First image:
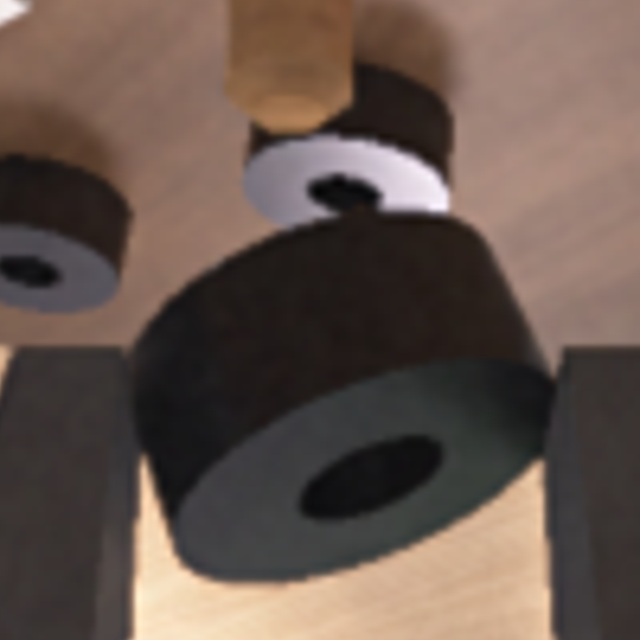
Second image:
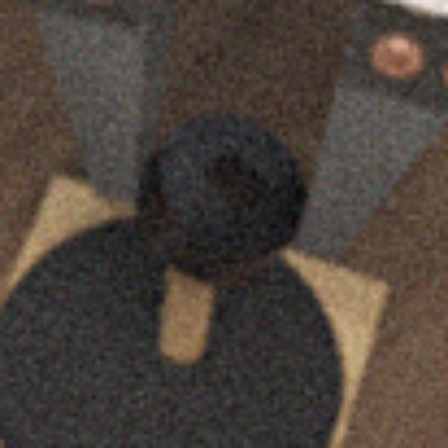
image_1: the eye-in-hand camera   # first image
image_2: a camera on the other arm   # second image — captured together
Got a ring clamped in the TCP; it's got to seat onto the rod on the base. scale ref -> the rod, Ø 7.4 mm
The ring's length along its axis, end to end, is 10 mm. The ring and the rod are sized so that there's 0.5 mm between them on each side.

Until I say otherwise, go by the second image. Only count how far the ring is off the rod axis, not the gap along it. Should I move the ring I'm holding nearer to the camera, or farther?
I should move it farther.
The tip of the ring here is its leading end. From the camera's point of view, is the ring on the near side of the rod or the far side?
The near side.
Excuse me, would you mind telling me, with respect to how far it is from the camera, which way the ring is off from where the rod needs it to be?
Too near the camera
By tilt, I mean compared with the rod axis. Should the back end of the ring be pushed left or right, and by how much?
Left, 20°
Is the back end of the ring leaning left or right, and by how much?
Right, 20°
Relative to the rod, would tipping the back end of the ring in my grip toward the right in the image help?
No
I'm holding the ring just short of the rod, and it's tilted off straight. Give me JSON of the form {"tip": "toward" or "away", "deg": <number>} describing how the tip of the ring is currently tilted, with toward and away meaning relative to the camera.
{"tip": "toward", "deg": 3}
